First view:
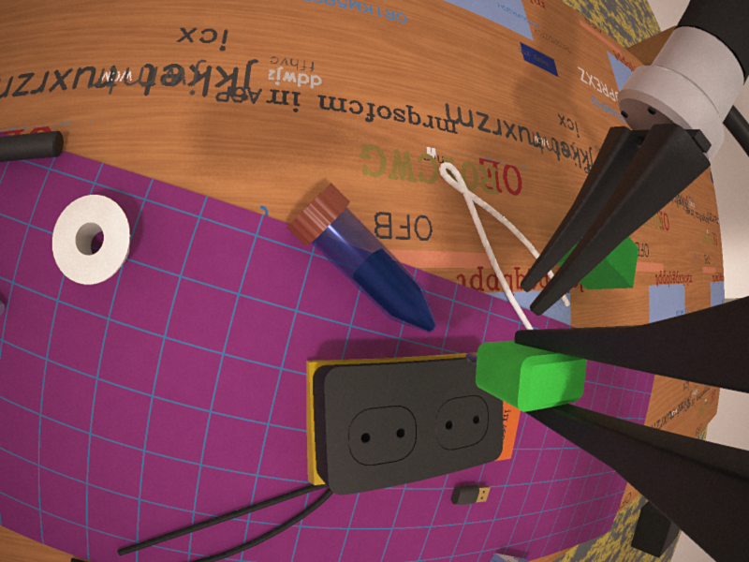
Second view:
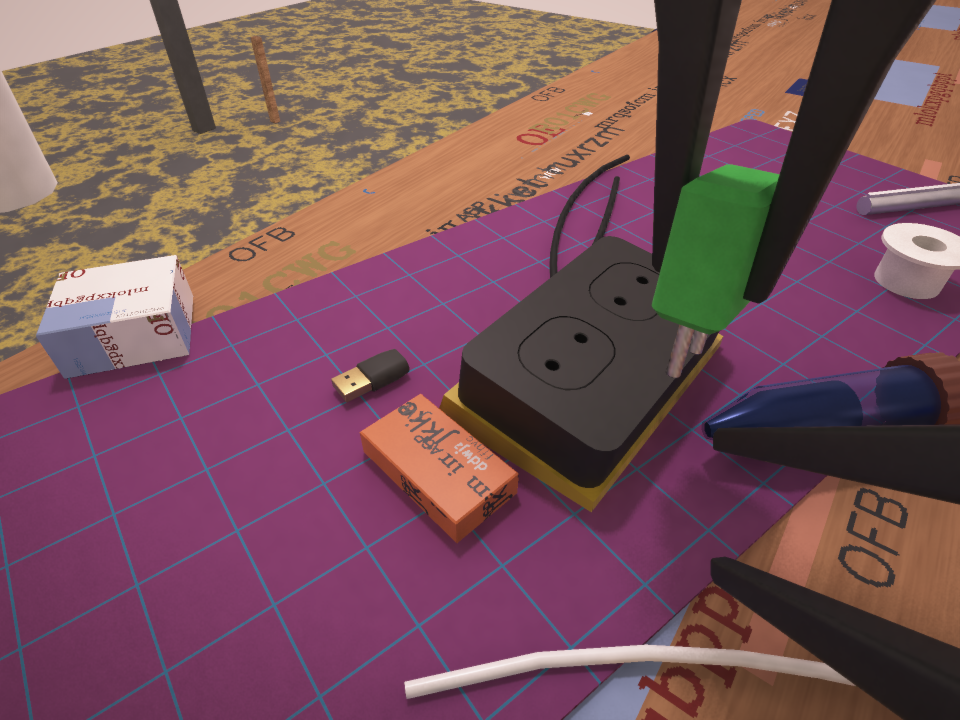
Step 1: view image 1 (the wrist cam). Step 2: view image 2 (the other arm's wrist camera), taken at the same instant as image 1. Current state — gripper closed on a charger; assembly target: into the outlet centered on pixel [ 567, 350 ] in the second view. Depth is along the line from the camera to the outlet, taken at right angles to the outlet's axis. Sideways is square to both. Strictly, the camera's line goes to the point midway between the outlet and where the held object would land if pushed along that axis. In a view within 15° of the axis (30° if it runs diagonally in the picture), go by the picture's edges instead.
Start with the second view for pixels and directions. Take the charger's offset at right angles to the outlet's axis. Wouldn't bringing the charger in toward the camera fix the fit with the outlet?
No
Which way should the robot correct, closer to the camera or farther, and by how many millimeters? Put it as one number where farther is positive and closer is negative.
+8.6 mm
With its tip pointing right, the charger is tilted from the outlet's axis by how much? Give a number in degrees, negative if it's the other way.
7
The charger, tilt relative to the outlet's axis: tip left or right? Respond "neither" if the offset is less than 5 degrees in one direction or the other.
right
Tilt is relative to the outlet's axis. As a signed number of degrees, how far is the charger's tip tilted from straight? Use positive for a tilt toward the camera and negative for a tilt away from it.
+14°
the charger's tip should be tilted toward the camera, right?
no
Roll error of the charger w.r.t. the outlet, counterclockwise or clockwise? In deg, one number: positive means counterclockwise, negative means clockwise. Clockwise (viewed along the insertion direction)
0
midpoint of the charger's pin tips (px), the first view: (485, 355)
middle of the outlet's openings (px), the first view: (463, 422)
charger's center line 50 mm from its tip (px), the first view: (547, 378)
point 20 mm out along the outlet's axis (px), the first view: (486, 428)
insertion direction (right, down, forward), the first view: [-0.40, 0.17, 0.90]
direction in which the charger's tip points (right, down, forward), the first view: [-0.22, 0.00, 0.98]
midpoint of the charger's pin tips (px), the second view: (684, 363)
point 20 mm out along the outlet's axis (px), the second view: (579, 309)
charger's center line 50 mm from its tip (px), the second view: (733, 204)
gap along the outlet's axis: 2.15 cm
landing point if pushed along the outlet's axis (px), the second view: (661, 406)
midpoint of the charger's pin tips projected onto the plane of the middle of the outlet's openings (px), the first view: (460, 355)
